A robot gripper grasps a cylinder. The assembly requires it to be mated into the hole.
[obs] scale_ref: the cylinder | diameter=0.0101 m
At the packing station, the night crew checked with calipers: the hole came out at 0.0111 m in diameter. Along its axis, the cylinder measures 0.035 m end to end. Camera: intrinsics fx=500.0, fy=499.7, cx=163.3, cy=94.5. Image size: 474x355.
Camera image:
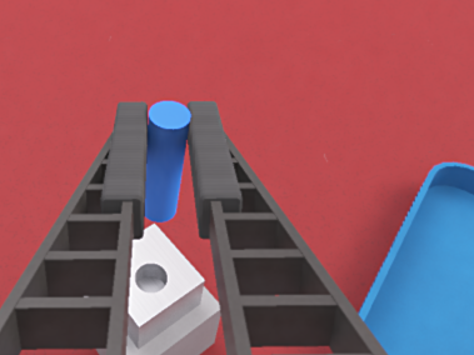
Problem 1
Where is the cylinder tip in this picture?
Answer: [158, 207]

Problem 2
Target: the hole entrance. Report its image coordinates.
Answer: [151, 277]

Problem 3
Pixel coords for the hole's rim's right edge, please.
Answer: [167, 278]

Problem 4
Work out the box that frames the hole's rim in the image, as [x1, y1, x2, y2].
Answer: [134, 262, 167, 293]

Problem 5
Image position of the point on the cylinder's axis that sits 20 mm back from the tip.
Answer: [164, 159]

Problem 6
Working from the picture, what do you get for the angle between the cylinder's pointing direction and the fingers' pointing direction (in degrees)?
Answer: 74.0

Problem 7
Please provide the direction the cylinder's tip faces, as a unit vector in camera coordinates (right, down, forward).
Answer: [-0.08, 0.77, 0.63]

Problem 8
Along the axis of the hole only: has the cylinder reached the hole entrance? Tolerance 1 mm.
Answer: no

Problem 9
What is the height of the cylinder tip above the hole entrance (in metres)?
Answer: 0.0365

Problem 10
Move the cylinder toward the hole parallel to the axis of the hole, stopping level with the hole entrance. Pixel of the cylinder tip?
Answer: [153, 279]

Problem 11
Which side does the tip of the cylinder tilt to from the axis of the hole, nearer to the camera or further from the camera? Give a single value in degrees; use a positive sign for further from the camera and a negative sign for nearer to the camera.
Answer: 0.7

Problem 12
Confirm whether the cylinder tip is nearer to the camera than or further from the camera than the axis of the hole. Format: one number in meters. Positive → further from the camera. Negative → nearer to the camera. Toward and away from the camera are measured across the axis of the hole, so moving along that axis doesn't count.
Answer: -0.0004

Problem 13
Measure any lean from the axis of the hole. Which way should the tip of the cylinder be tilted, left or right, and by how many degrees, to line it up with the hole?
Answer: Right, 2.0 degrees

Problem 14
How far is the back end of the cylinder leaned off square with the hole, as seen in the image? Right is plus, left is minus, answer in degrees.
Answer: 2.0°
